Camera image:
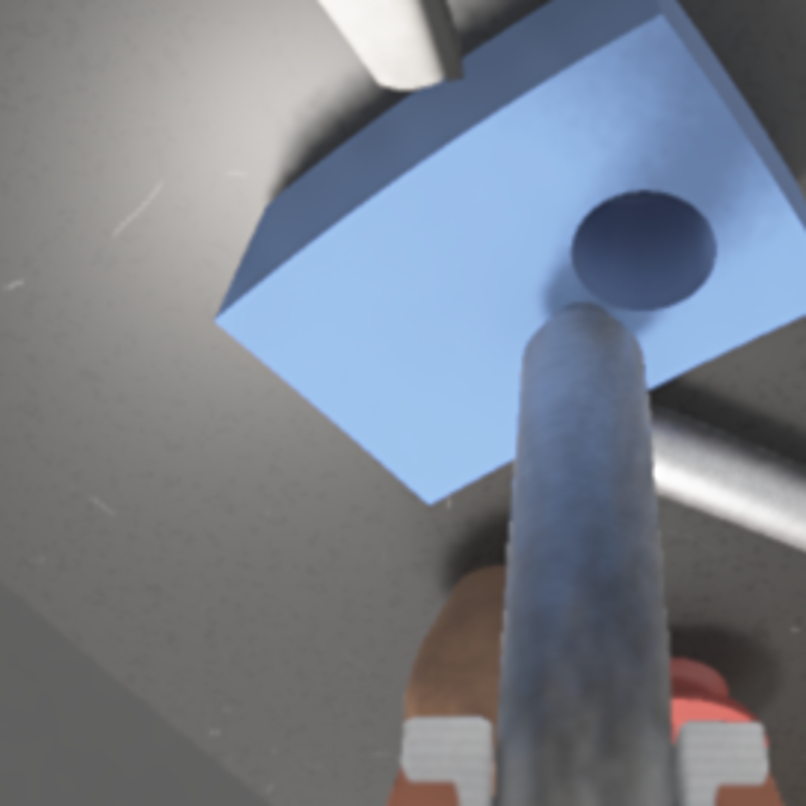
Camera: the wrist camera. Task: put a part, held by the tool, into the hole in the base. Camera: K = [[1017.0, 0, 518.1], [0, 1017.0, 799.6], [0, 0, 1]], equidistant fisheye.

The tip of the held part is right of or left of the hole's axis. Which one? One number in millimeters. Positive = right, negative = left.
-10
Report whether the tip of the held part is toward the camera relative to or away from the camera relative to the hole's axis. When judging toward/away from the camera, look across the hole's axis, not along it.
Away
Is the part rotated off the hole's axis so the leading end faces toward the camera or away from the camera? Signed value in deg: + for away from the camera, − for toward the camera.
+2.9
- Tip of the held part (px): (582, 327)
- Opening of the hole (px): (644, 252)
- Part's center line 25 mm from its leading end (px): (584, 425)
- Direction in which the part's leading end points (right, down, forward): [0.04, -0.85, 0.53]
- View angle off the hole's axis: 30.1 degrees
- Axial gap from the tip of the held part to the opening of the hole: 0 mm
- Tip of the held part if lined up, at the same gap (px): (644, 254)
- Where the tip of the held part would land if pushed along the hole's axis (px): (582, 326)
